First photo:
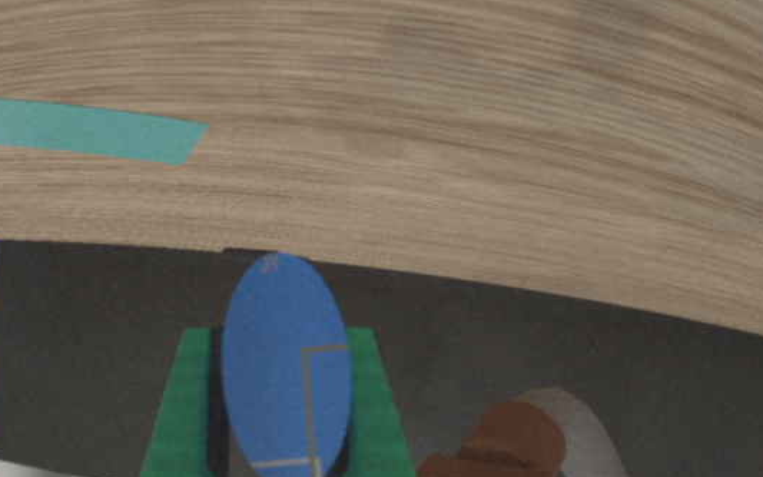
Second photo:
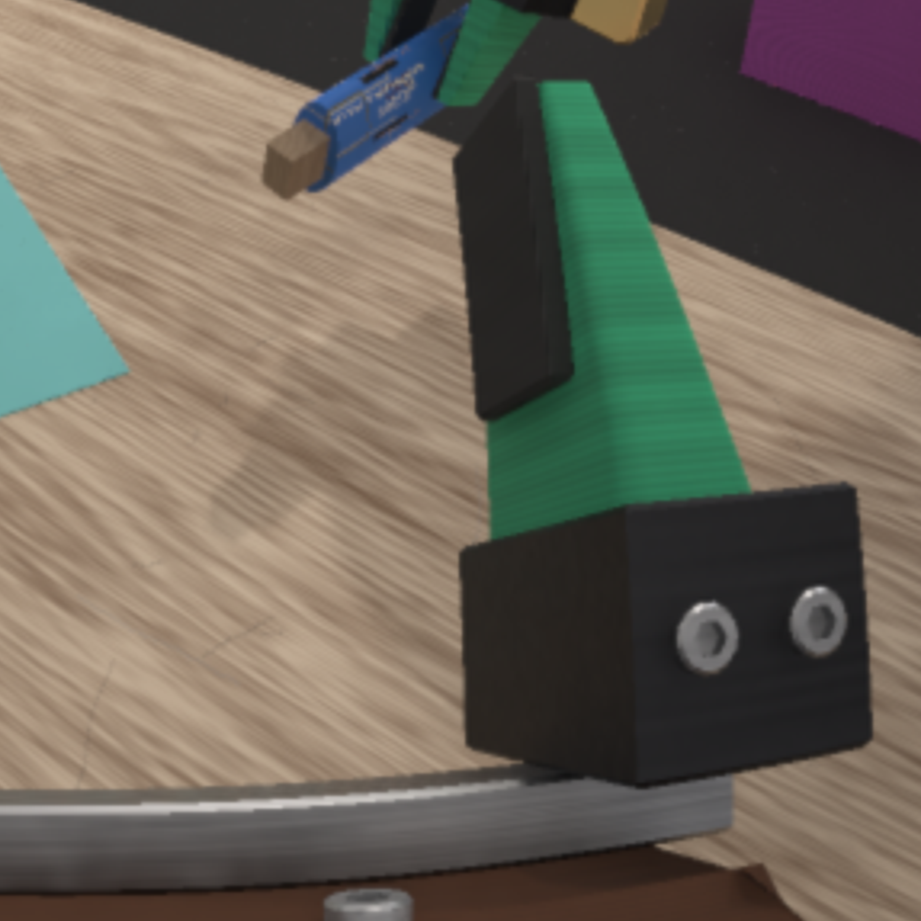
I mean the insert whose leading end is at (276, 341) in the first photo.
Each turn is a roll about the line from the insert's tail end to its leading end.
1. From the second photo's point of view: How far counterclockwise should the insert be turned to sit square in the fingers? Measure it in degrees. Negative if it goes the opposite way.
5

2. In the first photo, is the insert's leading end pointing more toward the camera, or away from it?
away

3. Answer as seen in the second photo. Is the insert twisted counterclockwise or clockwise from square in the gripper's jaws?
clockwise

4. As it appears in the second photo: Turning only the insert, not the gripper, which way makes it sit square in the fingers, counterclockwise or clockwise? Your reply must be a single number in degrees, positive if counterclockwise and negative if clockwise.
5
